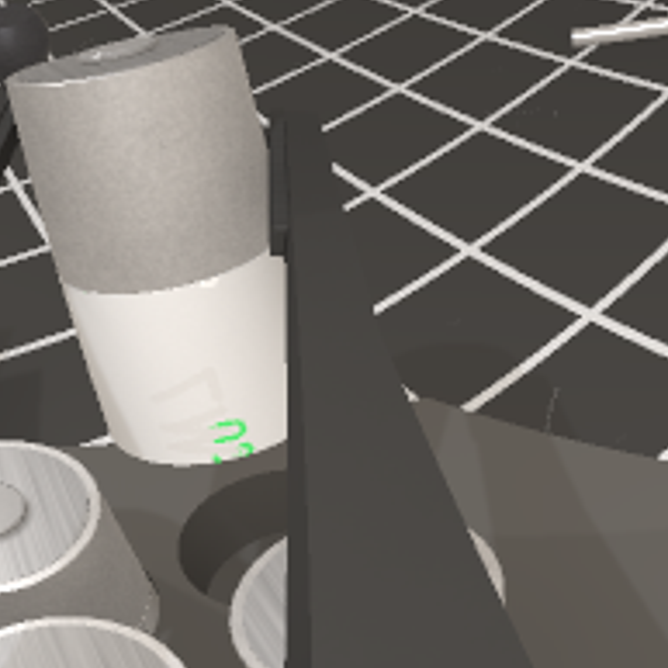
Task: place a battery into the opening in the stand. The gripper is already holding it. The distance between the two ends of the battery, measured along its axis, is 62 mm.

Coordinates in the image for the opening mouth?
(276, 536)

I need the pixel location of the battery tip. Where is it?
(221, 407)

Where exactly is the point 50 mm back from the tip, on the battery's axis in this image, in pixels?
(138, 125)

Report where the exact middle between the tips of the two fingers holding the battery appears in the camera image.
(147, 117)

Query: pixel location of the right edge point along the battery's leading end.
(329, 376)

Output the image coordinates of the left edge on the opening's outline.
(179, 561)

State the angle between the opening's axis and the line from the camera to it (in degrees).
32.6°

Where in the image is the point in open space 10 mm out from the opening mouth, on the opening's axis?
(267, 511)

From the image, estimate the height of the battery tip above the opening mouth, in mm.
43 mm

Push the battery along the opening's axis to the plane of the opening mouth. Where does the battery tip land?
(268, 537)

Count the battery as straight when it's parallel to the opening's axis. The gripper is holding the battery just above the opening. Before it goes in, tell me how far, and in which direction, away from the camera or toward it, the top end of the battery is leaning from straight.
17.8 degrees, away from the camera

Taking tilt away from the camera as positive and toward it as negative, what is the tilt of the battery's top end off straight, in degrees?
+17.8°

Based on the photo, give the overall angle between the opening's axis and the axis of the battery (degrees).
17.9°
